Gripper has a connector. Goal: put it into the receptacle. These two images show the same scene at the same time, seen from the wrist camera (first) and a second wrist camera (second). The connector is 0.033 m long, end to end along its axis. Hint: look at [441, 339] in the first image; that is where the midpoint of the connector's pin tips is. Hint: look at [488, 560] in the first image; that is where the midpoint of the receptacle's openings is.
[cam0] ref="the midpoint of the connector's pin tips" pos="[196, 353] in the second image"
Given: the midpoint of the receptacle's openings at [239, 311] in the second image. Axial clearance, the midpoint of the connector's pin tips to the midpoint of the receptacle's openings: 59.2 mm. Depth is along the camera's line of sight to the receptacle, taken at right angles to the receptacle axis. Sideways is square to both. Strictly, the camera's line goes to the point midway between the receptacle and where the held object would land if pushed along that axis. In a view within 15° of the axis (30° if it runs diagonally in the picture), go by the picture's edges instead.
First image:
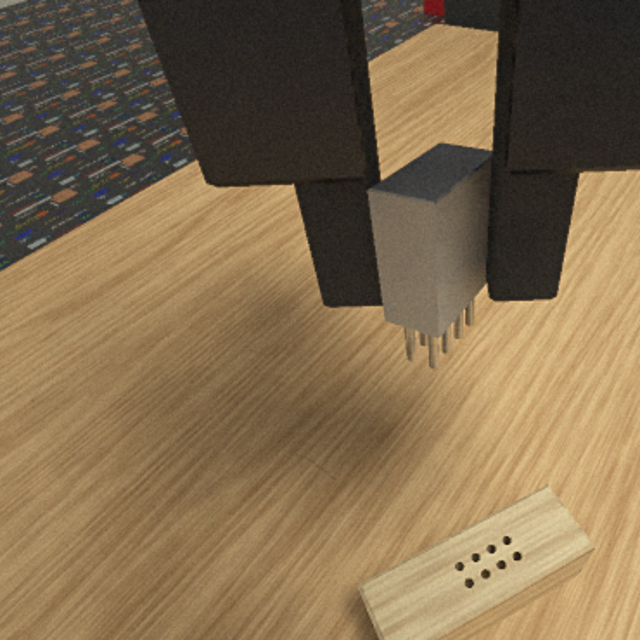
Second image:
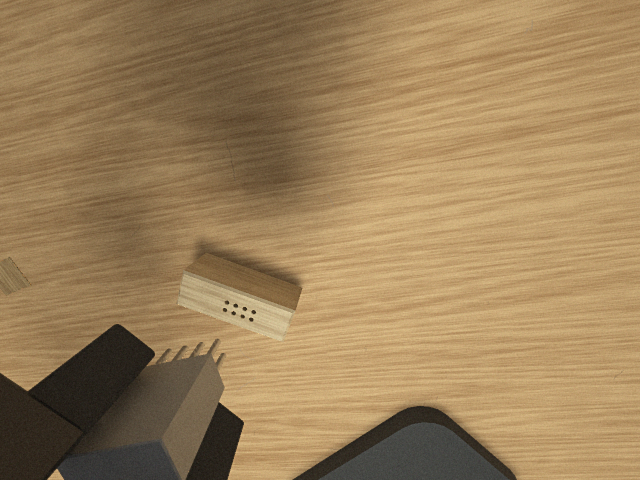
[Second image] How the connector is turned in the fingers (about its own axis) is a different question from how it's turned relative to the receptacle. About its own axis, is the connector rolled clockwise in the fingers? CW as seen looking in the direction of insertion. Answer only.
Yes
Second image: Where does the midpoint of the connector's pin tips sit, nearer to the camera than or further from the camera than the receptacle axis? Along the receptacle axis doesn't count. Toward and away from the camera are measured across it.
Nearer
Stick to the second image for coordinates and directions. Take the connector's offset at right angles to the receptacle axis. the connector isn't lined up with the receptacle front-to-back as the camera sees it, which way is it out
forward, toward the camera
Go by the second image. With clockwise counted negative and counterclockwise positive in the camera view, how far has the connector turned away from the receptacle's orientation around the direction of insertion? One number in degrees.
+32.9°
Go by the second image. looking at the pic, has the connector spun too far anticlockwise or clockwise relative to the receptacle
anticlockwise
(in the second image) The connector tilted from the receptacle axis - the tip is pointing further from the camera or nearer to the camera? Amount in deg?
Further, 6.0°
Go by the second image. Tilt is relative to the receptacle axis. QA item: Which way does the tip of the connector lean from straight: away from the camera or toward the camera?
The tip leans 6.0° away from the camera.
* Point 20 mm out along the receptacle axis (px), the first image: [492, 532]
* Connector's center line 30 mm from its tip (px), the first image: [437, 189]
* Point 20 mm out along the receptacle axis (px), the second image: [223, 335]
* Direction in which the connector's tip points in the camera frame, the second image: [0.00, -0.26, 0.97]
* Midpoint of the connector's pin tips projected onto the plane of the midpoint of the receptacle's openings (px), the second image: [257, 269]
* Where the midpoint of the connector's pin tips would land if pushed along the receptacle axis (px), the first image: [448, 478]
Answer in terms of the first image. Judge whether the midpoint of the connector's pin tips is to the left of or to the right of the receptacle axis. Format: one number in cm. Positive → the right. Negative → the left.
-1.21
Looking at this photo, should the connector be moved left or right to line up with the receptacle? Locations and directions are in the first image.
It should be moved right.
